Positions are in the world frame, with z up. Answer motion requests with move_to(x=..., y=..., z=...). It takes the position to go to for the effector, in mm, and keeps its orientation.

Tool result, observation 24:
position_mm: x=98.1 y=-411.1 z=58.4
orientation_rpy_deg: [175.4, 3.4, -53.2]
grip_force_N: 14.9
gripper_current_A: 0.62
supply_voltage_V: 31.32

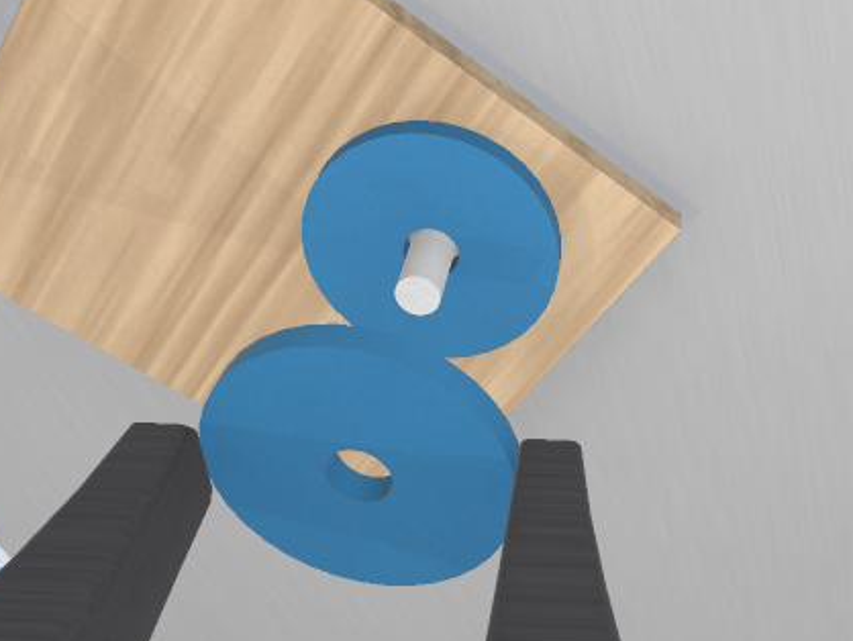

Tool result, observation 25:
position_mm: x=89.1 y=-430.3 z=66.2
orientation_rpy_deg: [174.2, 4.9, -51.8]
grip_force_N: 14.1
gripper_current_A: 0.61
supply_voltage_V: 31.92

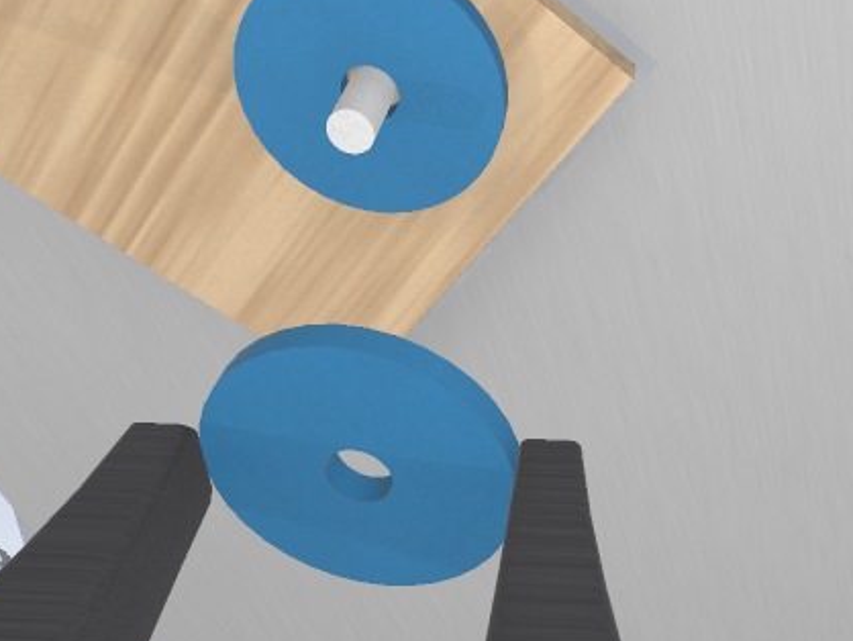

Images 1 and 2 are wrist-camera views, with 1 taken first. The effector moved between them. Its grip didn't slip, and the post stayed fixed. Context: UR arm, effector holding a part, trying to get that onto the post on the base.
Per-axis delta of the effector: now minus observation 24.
x=-9.0 y=-19.2 z=7.8
